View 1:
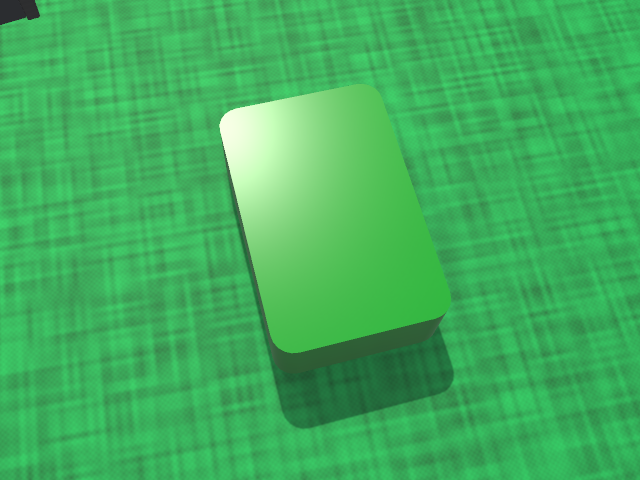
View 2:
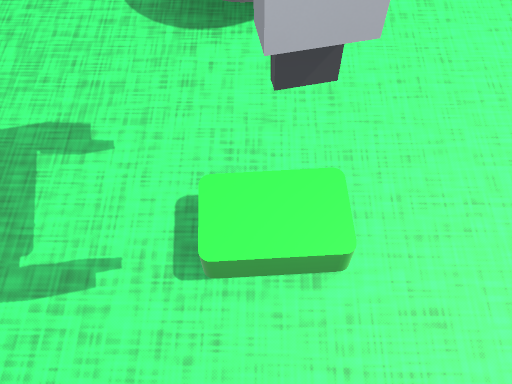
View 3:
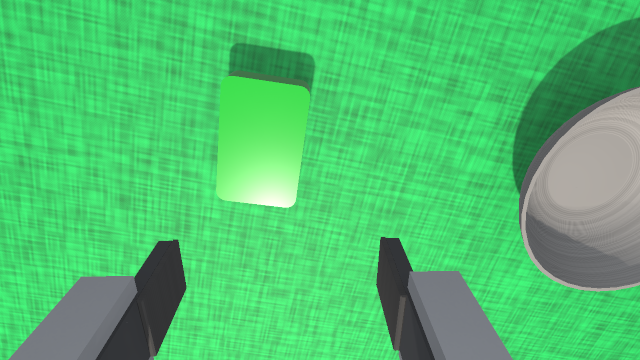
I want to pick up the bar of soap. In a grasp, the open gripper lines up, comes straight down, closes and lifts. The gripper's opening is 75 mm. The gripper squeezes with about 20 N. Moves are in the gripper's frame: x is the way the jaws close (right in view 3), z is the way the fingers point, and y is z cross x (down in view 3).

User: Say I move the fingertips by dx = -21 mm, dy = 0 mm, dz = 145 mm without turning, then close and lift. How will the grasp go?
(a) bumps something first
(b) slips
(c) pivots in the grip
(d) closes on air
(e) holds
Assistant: e

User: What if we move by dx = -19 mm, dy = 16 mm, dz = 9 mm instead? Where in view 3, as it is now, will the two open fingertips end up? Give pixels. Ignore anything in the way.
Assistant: [148, 281] and [326, 278]

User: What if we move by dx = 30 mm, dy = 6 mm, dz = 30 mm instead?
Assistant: [270, 234] and [428, 232]

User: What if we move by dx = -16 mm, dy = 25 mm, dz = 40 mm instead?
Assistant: [183, 256] and [330, 254]
